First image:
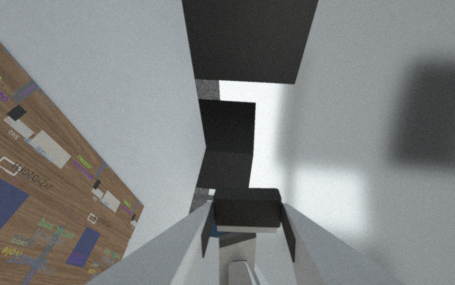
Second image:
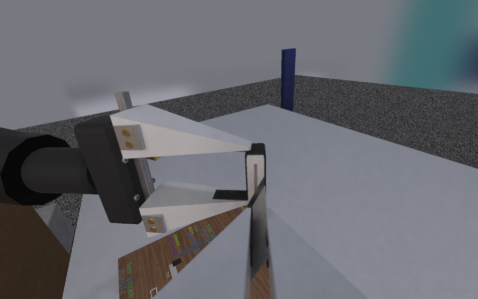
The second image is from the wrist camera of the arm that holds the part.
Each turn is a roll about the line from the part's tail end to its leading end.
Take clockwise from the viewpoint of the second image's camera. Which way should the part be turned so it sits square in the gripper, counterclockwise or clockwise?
counterclockwise

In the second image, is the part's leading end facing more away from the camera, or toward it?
away

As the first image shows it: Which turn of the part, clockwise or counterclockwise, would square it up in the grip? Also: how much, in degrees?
clockwise, 26°

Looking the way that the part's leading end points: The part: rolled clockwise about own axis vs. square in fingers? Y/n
yes

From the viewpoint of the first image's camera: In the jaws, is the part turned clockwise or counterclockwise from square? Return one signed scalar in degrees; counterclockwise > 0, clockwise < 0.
26
